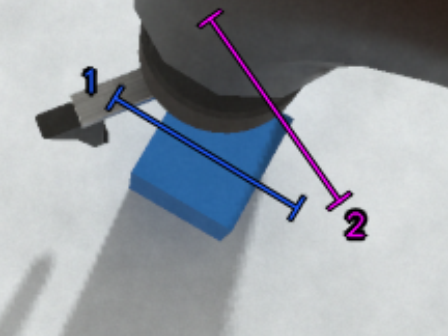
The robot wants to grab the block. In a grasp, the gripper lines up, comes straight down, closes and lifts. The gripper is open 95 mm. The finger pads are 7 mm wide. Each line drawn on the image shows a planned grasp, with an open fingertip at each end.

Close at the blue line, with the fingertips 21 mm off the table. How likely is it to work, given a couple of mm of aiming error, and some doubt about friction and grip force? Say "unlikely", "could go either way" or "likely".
likely
